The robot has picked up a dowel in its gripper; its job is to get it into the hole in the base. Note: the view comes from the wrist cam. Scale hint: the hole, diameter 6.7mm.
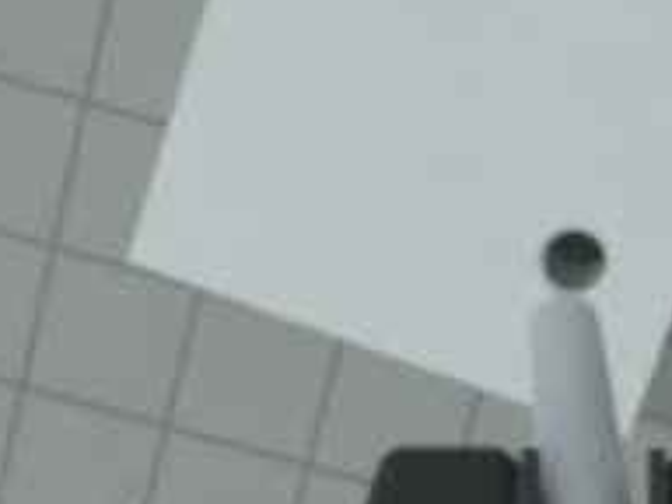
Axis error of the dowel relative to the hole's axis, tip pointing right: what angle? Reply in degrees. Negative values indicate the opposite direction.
-4

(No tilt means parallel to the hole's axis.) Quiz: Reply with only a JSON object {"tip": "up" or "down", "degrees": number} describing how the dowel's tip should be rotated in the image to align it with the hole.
{"tip": "down", "degrees": 5}

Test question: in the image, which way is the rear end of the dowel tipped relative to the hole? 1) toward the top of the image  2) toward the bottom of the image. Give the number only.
2

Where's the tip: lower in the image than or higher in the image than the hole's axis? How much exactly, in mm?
Higher, 0.1 mm
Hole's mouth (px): [575, 262]
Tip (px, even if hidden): [564, 326]
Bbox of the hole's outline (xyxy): [543, 230, 606, 293]
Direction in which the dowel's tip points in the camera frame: [-0.06, -0.32, 0.94]
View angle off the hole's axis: 9 degrees

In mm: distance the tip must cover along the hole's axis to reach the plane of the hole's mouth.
Hard to tell from nearly end-on: roughly 18 to 39 mm. A look from the side would help.
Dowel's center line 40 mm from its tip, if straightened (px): [545, 443]
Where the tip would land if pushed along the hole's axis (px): [575, 261]
